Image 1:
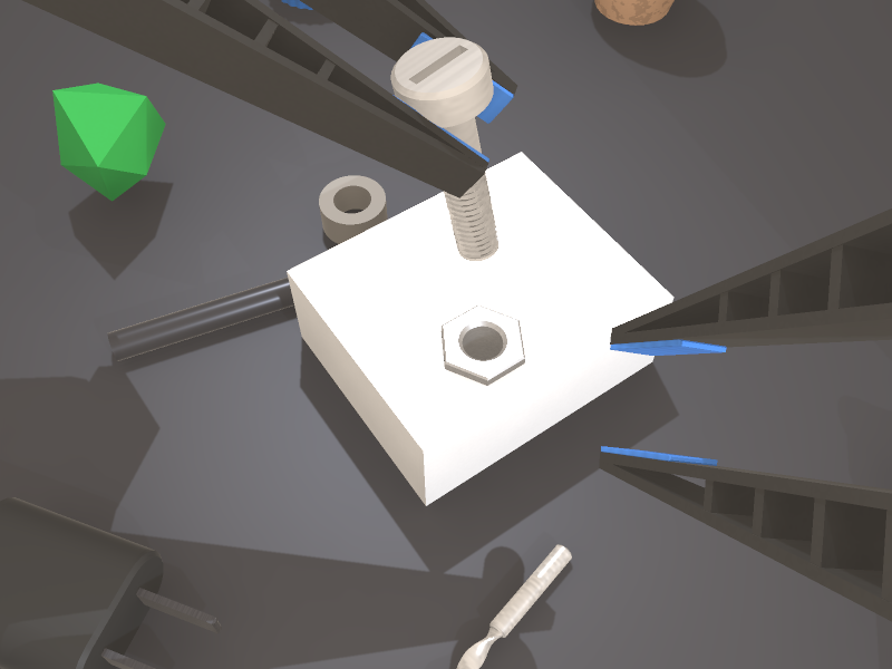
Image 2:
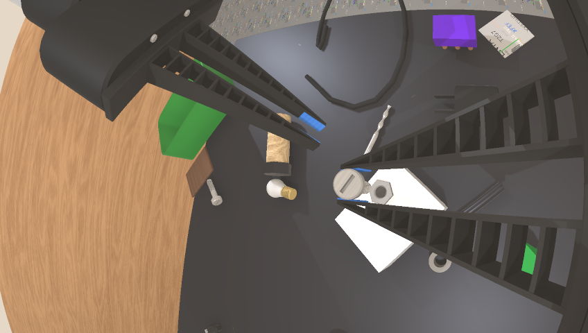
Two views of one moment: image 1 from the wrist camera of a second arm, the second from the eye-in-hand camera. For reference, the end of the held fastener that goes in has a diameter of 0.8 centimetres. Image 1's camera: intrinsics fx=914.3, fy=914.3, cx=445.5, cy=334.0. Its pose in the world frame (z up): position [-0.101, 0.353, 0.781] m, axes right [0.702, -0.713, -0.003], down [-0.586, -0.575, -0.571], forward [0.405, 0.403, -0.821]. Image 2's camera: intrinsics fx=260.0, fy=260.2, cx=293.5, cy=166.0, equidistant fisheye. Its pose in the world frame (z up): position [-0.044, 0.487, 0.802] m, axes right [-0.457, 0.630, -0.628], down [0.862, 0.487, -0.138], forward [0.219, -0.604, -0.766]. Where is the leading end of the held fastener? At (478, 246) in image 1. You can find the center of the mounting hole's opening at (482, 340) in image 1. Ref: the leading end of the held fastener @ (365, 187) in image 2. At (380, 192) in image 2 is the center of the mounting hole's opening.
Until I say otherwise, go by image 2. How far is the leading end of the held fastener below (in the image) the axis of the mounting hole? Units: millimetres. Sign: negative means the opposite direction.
-1
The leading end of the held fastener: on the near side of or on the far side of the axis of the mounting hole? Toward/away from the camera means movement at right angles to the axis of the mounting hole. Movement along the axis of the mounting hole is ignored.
near side
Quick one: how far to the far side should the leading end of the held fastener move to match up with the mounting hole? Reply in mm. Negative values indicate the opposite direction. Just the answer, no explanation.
1
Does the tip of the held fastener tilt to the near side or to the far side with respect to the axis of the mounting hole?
far side
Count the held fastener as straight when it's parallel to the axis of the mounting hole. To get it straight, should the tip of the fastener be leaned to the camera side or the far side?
Lean it 11° to the camera side.
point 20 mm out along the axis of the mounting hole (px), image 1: (485, 283)
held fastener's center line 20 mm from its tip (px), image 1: (460, 165)
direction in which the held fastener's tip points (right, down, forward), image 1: [0.18, 0.61, 0.77]
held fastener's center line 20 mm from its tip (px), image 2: (357, 186)
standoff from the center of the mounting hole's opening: 32 mm
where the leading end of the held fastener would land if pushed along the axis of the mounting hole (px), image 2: (382, 190)
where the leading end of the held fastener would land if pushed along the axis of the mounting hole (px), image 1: (474, 343)
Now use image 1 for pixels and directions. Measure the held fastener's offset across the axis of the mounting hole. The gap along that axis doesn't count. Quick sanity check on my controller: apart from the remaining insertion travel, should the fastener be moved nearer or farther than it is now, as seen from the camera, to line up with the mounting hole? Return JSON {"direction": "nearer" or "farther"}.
{"direction": "farther"}
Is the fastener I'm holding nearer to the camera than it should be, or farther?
It's nearer than it should be.
